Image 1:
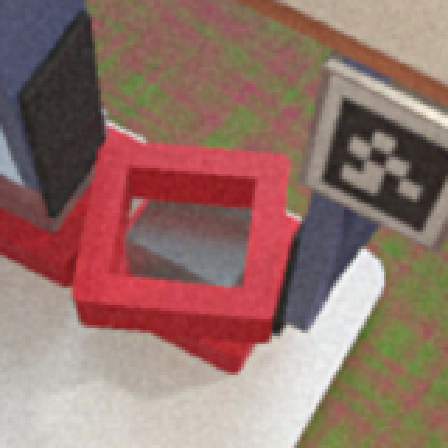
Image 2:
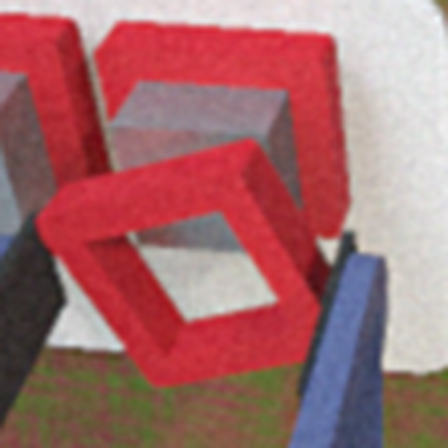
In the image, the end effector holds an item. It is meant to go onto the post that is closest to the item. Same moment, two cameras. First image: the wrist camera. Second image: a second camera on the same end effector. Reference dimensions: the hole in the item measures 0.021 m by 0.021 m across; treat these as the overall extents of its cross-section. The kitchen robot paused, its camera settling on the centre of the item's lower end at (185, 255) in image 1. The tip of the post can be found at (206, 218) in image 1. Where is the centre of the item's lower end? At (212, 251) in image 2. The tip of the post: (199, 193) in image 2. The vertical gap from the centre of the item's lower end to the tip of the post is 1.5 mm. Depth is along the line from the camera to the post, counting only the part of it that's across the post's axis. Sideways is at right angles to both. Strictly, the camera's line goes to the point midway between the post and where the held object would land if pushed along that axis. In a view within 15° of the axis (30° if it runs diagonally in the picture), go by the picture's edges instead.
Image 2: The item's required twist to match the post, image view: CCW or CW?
CW
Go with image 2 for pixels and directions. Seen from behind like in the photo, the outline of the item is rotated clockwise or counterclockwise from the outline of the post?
counterclockwise
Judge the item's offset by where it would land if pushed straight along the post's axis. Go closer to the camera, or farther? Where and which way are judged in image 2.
Closer.
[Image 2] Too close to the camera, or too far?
Too far.
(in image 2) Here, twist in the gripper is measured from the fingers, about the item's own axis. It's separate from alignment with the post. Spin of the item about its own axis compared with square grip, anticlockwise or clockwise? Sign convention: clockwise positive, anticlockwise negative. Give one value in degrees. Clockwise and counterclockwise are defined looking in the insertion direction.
-22.2
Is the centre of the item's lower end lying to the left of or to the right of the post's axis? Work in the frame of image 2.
right
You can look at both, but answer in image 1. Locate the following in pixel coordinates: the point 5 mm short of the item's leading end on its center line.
(184, 235)
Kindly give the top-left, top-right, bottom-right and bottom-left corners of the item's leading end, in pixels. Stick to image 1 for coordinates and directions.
(107, 170), (287, 187), (270, 346), (77, 327)
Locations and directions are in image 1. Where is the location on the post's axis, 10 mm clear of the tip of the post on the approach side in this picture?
(208, 178)
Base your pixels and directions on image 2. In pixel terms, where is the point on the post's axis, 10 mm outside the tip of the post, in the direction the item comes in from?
(174, 242)
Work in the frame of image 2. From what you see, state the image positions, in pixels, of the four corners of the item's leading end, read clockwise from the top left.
(57, 185), (256, 135), (362, 314), (175, 351)
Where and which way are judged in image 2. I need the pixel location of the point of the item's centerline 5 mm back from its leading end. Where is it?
(198, 275)
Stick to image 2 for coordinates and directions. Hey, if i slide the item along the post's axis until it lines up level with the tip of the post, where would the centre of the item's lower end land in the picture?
(216, 244)
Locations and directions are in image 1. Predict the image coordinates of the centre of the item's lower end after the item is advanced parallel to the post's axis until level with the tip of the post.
(185, 260)
